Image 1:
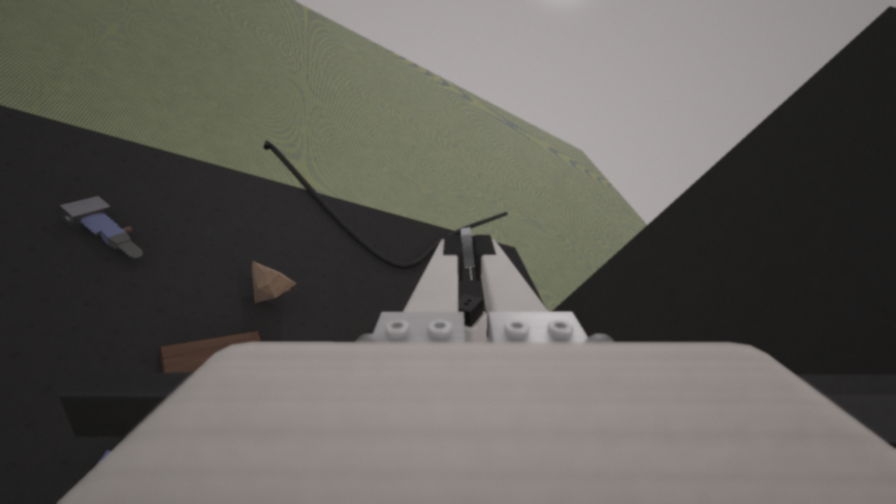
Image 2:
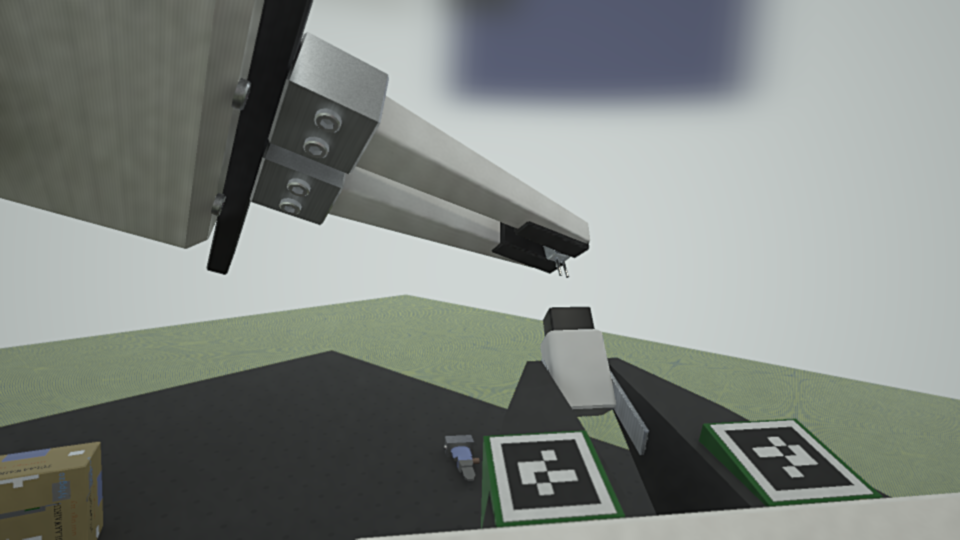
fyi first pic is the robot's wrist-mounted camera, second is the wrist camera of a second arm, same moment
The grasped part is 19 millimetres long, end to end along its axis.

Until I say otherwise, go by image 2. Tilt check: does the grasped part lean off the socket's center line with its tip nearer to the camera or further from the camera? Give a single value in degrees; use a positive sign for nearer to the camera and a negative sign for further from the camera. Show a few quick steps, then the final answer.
Tip at (564, 276)
10 mm back along its center line: (555, 246)
If it were straight, that would be at (558, 245)
The difference has a component of 0.9 px further from the camera
At about 1.75 px/mm, that's 0.9 / 1.75 = 0.5 mm
Its back end leans asin(0.5 / 10) = 3° that way, so its tip points nearer to the camera
=> 3

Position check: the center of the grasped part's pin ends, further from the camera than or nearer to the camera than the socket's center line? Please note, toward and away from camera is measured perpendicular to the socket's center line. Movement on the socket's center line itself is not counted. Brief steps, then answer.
Image 2: tip at (564, 276), socket at (565, 312)
Image 1: tip at (471, 277), socket at (467, 302)
Let g be the gap along the axis, d the offset away from image 2's camera, and s the offset to the right in image 2
s ≈ 1.2 mm
In image 2 it looks 10.0 mm out along the axis: 0.93 g - 0.37 d = 10.0
In image 1 it looks 9.0 mm out along the axis: 0.85 g + 0.37 d + 0.37 s = 9.0
Solving: g = 10.4 mm, d = -0.8 mm
=> Nearer

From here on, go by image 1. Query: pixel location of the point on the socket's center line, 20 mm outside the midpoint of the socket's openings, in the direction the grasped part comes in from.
(467, 254)

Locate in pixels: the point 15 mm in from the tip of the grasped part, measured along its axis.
(466, 241)

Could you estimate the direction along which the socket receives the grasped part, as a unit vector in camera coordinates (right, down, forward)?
[0.03, 0.91, 0.41]

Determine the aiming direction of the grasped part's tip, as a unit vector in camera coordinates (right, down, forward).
[0.13, 0.90, 0.43]

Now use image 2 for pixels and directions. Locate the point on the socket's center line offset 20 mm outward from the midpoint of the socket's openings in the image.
(555, 248)

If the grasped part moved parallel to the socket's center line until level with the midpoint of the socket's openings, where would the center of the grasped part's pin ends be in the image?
(570, 310)

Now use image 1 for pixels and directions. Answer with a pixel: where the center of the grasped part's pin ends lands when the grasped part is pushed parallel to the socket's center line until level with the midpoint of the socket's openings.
(471, 301)
